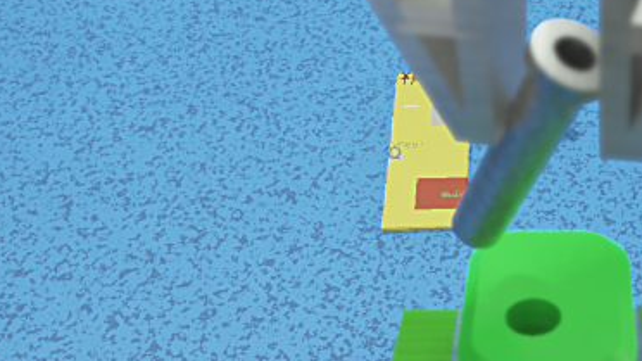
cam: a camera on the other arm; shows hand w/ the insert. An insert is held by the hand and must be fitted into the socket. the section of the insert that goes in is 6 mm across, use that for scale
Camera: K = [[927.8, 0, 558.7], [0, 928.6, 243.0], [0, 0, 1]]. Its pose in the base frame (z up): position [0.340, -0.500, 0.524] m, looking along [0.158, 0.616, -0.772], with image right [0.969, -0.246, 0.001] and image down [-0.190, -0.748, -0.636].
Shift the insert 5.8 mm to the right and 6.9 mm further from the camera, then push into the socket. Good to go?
Not yet. That move goes the wrong way. Tilt the insert's back end 20° to the left and 21° further from the camera, pivoting on its tip. Move the insert 5.8 mm to the right and 6.9 mm nearer to the camera. Then guide it straight in.
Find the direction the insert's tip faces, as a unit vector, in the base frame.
[-0.33, 0.19, -0.93]
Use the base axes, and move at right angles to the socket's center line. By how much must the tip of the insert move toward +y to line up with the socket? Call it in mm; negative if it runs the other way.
-7.6
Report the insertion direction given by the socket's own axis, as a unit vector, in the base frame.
[-0.05, -0.23, -0.97]
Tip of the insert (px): [477, 226]
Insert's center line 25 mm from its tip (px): [558, 83]
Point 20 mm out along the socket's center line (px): [528, 165]
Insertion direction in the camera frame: [0.01, 0.80, 0.60]
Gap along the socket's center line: 7.8 mm
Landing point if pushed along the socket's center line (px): [481, 280]
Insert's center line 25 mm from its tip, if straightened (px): [461, 16]
